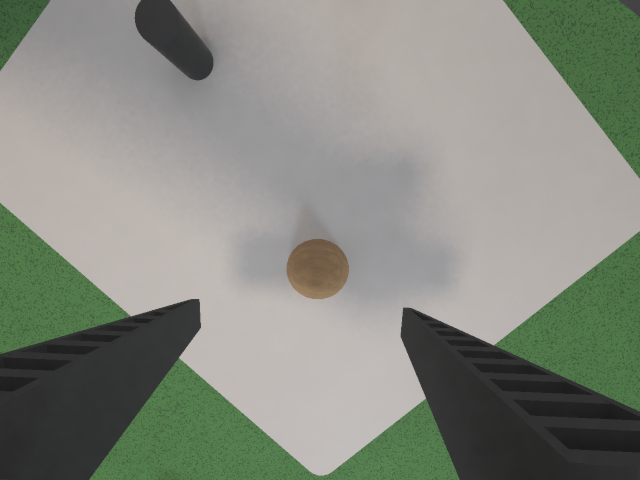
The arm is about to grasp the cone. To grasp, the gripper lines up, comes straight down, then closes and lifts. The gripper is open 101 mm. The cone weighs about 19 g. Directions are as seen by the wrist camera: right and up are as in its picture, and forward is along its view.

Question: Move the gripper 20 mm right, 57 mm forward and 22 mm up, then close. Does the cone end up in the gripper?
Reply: No.

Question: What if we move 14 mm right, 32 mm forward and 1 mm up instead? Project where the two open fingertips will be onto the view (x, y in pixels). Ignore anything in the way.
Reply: [245, 297] and [407, 304]

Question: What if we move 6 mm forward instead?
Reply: [205, 310] and [398, 318]

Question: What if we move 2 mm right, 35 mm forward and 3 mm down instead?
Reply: [228, 302] and [386, 308]

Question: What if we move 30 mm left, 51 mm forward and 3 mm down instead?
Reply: [191, 296] and [334, 301]

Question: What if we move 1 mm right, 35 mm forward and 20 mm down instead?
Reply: [227, 328] and [384, 335]

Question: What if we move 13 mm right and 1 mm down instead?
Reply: [225, 315] and [426, 323]
